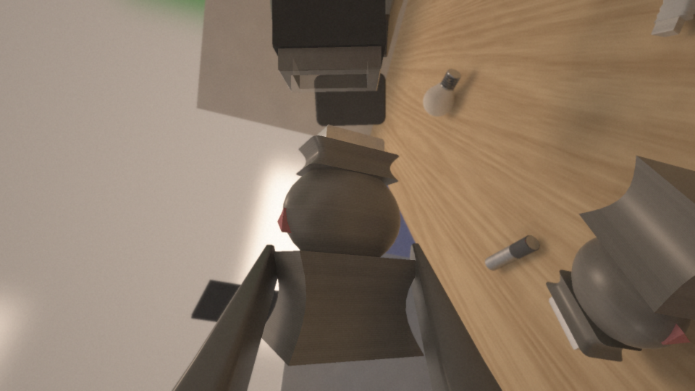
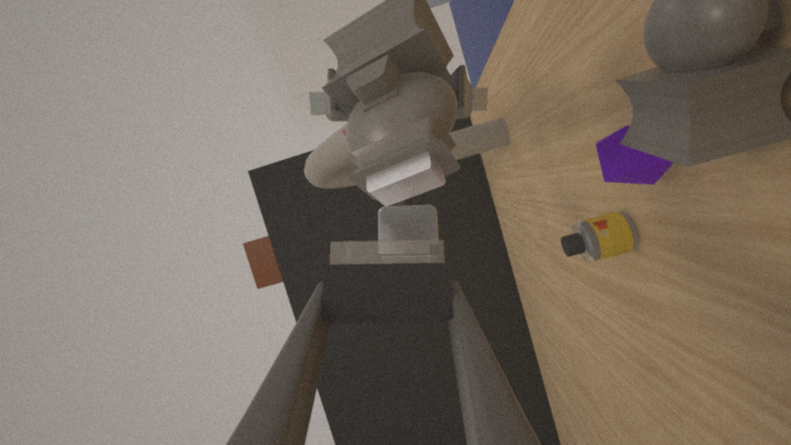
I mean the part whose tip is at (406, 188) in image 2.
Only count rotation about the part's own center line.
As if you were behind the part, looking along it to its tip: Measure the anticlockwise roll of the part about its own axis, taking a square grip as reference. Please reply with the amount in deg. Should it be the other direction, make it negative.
-28
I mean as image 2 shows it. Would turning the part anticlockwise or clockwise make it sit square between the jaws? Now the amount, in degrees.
clockwise, 28°
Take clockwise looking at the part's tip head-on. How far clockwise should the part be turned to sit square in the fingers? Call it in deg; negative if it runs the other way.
28
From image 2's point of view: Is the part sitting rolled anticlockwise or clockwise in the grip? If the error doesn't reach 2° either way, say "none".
anticlockwise
